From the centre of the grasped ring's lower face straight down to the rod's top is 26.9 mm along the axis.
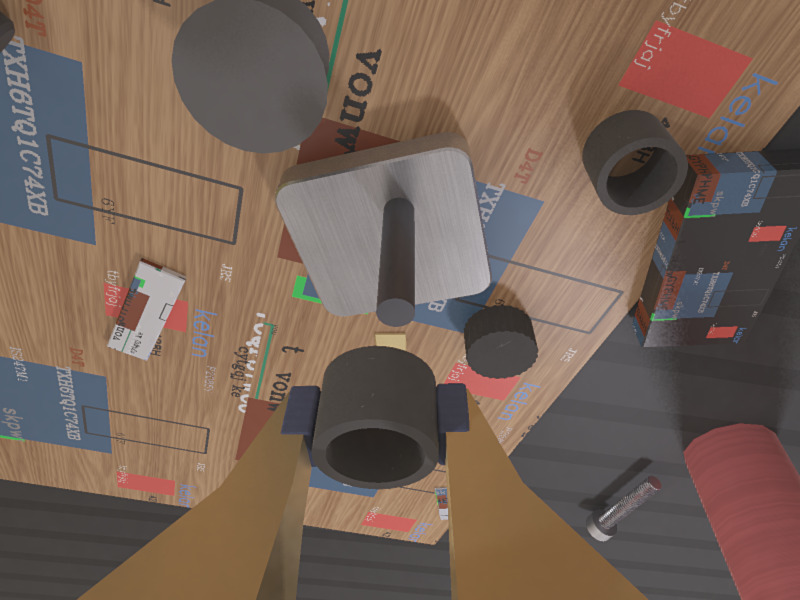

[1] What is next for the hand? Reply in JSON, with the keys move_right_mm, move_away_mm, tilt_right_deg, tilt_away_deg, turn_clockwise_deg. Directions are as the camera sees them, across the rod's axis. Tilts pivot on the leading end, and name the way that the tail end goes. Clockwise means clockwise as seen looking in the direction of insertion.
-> {"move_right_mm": 3.6, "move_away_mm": -0.1, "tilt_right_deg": 0, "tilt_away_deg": 0, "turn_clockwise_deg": 0}
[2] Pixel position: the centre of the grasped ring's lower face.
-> (379, 383)
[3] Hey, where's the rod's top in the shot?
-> (395, 313)
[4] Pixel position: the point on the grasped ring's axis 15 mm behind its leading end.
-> (376, 431)
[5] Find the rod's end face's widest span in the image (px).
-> 39
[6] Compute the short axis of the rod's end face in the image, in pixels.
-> 28
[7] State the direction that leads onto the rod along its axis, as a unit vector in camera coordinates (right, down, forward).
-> [0.01, -0.67, 0.74]
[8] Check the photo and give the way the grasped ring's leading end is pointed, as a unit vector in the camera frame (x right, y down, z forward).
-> [0.01, -0.67, 0.74]
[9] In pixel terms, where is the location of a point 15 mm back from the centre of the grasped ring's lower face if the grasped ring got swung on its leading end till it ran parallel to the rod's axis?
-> (376, 432)
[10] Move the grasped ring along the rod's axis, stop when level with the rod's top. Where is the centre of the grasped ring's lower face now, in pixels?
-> (383, 312)
